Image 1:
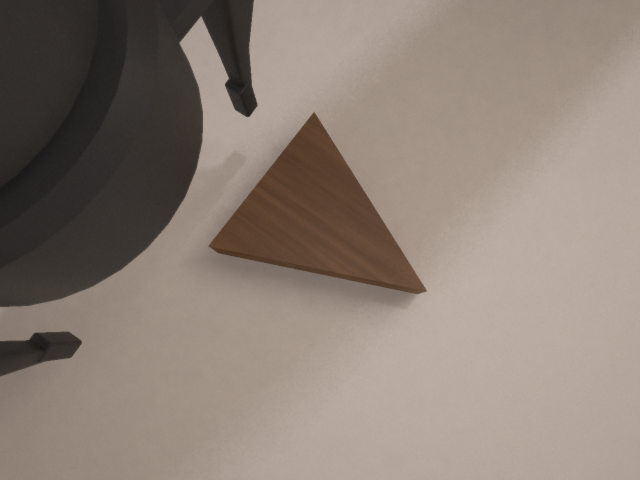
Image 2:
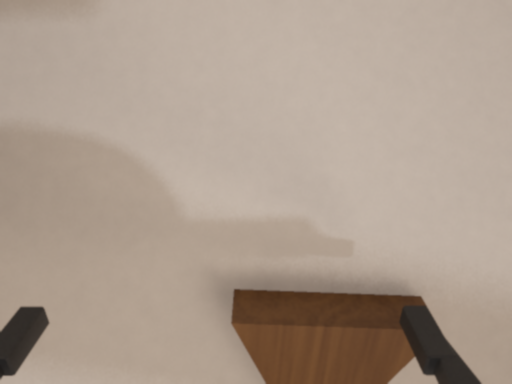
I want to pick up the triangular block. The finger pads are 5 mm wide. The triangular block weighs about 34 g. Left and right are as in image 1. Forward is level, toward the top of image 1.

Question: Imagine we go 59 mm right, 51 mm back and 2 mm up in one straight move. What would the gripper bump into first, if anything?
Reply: Nothing
